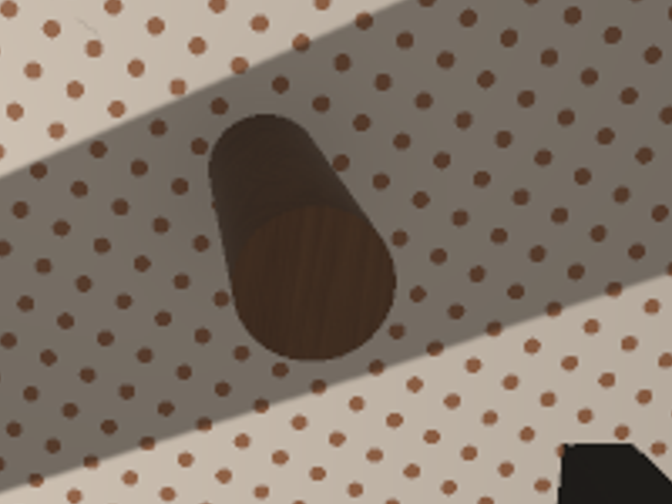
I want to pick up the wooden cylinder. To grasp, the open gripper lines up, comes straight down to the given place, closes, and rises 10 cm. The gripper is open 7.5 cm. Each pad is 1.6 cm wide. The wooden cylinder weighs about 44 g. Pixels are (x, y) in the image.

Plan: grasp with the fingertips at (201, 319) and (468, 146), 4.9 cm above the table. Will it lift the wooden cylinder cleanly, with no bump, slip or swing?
Yes
